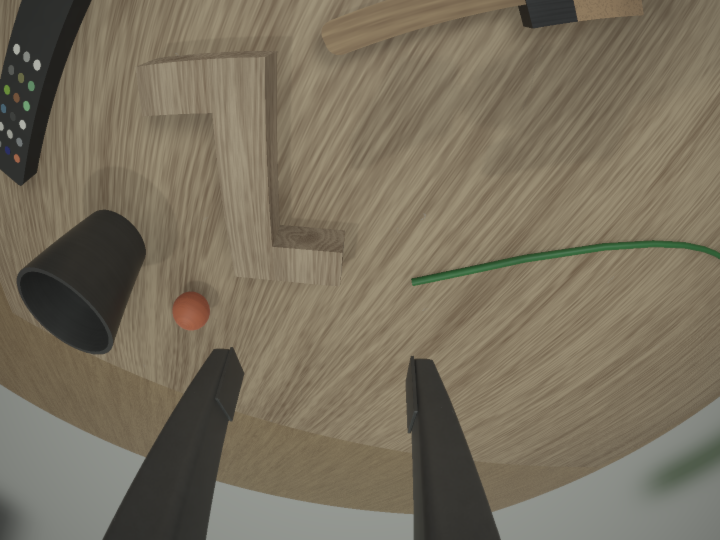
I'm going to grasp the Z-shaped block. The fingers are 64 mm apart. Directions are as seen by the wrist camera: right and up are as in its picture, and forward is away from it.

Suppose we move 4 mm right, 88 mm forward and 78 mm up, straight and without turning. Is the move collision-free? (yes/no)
no
